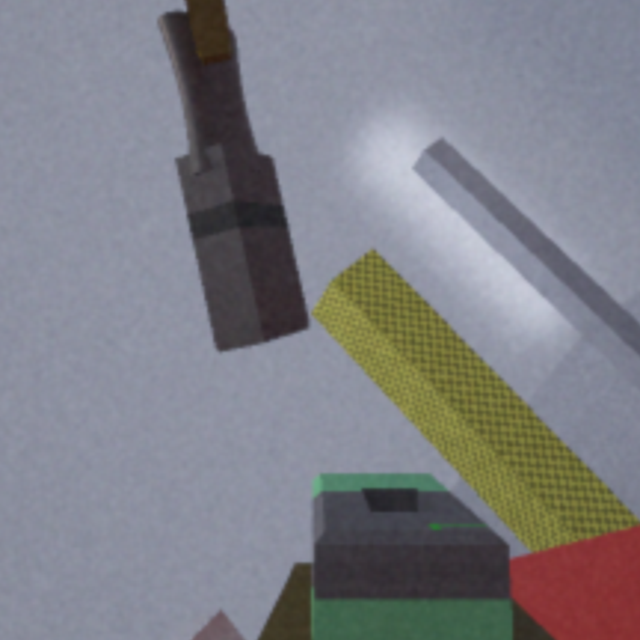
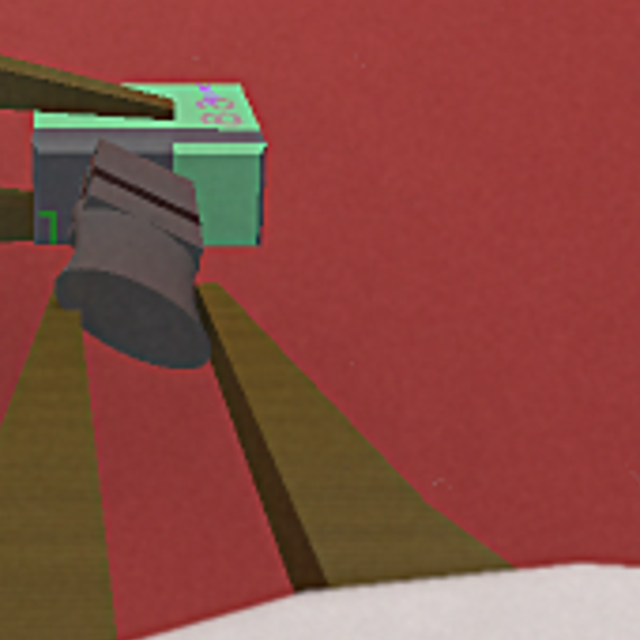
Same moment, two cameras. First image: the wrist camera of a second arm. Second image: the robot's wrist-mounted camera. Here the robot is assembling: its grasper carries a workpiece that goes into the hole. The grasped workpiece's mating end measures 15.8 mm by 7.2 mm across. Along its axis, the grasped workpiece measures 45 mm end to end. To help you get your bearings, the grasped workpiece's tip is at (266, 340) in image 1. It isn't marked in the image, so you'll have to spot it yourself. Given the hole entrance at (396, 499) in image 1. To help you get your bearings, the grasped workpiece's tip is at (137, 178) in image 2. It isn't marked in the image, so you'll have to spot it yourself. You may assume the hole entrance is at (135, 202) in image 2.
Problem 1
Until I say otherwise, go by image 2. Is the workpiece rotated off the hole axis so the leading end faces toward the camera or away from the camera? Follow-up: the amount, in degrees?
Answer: away, 13°

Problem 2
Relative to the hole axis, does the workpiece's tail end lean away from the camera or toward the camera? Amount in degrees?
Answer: toward, 13°

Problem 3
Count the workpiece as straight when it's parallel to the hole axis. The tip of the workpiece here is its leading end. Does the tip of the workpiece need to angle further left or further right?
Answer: Further left

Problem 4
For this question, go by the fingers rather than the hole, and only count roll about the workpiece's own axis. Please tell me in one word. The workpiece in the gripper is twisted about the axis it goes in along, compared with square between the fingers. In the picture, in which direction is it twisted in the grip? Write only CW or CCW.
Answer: CW

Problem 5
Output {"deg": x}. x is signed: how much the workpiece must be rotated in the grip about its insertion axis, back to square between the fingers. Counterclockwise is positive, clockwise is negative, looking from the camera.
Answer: {"deg": 25}

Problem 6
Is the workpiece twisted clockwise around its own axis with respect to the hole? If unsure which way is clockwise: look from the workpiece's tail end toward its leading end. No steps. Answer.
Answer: yes

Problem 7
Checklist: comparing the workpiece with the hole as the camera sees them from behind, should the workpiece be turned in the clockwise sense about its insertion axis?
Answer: No

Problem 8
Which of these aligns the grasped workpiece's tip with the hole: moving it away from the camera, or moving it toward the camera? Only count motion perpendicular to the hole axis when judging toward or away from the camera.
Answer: away

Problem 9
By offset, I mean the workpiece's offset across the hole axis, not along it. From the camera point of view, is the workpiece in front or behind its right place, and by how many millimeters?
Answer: In front, 17.9 mm

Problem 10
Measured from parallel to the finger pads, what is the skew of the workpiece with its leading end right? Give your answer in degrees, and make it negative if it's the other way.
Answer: 8

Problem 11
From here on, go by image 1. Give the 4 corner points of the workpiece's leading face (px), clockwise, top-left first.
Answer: (219, 352), (268, 337), (309, 328), (264, 343)

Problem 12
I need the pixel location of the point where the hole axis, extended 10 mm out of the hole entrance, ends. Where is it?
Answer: (394, 424)

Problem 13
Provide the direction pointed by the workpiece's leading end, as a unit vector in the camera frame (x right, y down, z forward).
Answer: [0.22, 0.97, -0.06]

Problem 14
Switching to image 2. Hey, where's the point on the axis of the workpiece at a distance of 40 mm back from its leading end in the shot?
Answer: (133, 296)

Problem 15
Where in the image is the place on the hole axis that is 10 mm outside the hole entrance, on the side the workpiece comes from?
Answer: (139, 235)

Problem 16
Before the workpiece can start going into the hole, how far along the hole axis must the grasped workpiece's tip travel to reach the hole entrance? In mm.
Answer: 21.6 mm

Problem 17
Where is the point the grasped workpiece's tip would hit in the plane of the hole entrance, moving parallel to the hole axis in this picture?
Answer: (127, 114)

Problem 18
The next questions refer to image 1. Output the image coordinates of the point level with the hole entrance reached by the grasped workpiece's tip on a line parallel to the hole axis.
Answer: (265, 501)
